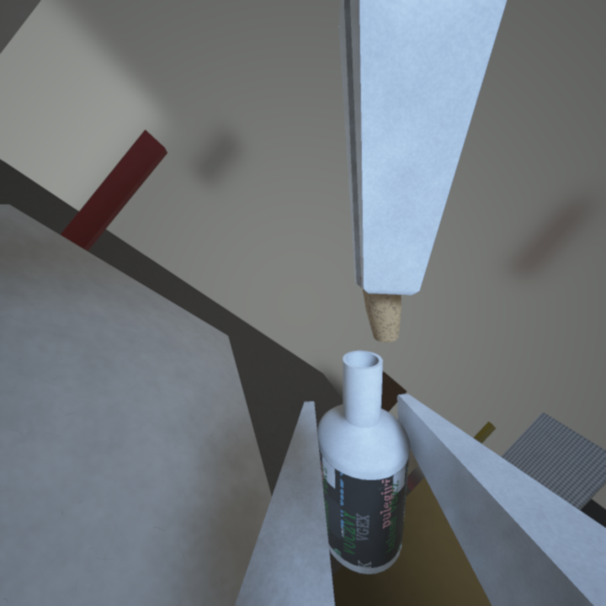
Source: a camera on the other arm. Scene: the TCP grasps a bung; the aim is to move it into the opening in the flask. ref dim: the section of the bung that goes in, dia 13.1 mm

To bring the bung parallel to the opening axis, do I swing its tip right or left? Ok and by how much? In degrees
left, 7 degrees
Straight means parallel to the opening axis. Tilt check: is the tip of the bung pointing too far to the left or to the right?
right
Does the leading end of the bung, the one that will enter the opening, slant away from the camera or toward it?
away
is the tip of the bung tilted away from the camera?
yes
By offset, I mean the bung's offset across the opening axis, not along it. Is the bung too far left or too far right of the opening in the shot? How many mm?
Right, 9 mm
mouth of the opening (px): (362, 359)
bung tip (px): (385, 335)
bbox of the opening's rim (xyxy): [346, 352, 378, 367]
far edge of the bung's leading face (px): (385, 327)
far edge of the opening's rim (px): (363, 352)
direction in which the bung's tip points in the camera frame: [0.23, 0.86, 0.46]
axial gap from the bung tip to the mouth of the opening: 11 mm
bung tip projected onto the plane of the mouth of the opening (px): (384, 359)
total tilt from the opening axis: 16 degrees
